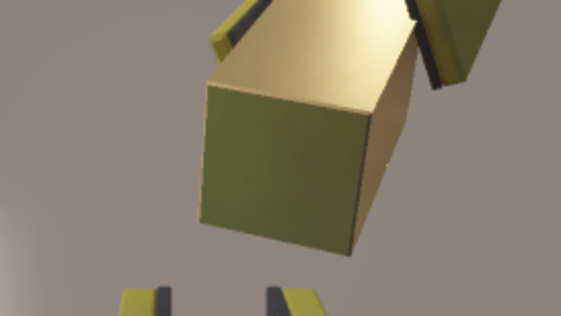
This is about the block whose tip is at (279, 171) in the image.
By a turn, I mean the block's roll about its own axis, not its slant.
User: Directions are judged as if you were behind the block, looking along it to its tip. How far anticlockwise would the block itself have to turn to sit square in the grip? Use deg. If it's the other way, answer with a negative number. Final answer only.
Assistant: -26

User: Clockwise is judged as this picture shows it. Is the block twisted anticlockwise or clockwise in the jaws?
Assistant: clockwise

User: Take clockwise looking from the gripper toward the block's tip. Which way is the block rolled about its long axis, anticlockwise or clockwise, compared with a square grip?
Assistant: anticlockwise
